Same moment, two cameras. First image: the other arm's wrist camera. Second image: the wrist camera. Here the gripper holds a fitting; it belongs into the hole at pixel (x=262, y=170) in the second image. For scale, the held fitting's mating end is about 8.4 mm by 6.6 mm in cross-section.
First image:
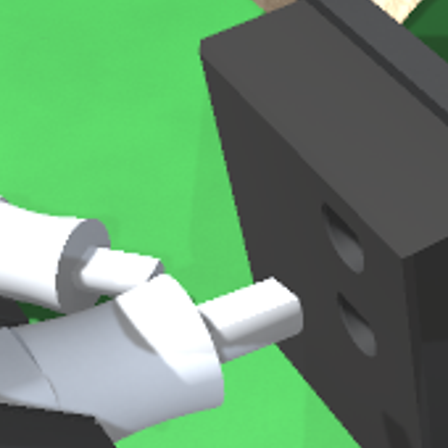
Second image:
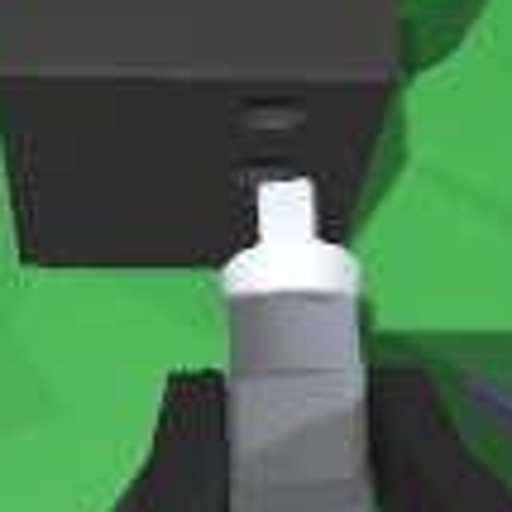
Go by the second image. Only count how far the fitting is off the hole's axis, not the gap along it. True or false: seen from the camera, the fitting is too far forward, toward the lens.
True
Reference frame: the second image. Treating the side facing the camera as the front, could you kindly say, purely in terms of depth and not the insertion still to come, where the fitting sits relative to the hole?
In front of it
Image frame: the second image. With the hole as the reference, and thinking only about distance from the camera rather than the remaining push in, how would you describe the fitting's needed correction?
Further from the camera
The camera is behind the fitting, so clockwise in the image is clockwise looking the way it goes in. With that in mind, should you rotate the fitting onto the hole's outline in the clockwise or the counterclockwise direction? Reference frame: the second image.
Rotate it in the clockwise direction.
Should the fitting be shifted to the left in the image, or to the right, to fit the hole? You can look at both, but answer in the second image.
It should be shifted to the left.
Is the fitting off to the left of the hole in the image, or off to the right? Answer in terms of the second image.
It's off to the right.
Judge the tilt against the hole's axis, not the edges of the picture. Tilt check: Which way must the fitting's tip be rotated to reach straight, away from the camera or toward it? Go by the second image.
The tip must be rotated 7° toward the camera.
